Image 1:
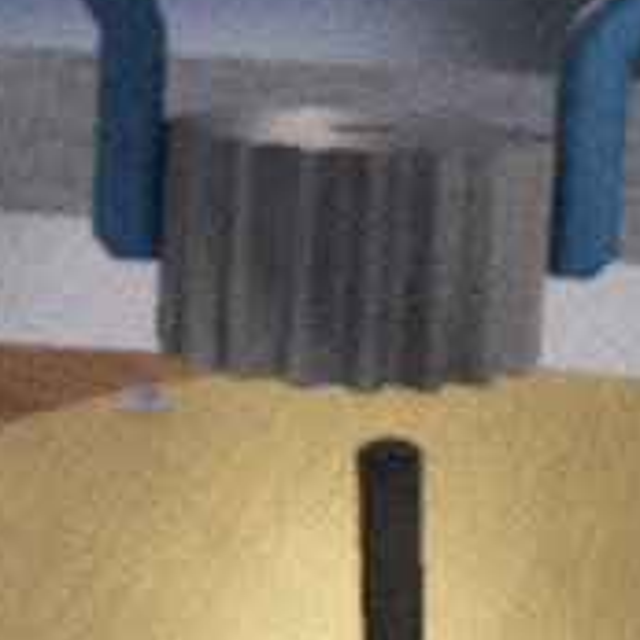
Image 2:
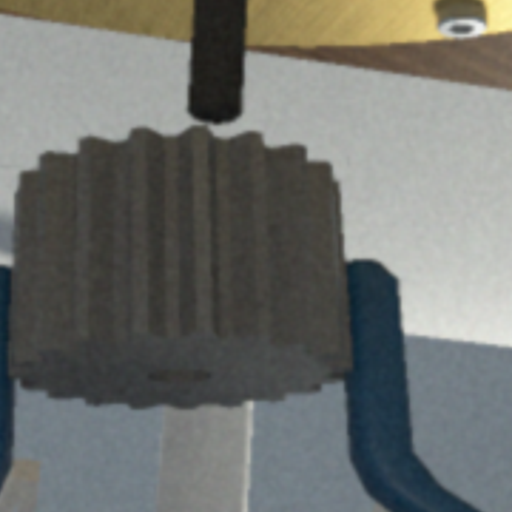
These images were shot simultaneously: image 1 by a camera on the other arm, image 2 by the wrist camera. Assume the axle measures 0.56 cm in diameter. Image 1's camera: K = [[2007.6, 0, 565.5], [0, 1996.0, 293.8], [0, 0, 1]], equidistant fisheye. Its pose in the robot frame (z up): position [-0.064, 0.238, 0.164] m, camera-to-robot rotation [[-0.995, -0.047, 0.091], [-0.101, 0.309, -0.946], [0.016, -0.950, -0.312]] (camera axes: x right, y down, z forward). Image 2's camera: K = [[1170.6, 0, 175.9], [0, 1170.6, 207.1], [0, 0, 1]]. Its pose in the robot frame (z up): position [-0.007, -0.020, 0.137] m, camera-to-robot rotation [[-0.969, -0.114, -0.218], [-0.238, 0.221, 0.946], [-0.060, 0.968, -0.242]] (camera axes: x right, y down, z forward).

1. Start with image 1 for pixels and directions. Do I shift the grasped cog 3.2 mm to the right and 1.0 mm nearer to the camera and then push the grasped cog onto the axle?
No. Swing the grasped cog's rear end 3.9 degrees to the left and 7.3 degrees nearer to the camera, pivoting on its leading end. Then make that move, and guide it straight on.
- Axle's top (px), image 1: x=389, y=446
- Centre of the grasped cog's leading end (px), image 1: x=347, y=348
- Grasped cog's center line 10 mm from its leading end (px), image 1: x=354, y=227
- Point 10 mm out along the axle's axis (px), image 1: x=387, y=332
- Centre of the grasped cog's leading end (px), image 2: x=177, y=193
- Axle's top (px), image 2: x=214, y=117
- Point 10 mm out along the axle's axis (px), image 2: x=209, y=214
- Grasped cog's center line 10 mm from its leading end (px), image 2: x=179, y=291
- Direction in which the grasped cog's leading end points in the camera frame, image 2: [-0.01, -0.93, 0.36]
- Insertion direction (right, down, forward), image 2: [0.06, -0.97, 0.24]
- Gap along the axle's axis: 8.3 mm
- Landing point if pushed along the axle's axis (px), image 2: x=182, y=112
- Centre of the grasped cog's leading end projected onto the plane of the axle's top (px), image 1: x=349, y=442

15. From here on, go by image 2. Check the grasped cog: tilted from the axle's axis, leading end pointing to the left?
Yes

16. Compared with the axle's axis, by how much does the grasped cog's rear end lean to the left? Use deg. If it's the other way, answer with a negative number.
-4.2

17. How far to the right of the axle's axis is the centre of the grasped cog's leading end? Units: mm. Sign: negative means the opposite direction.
-3.2
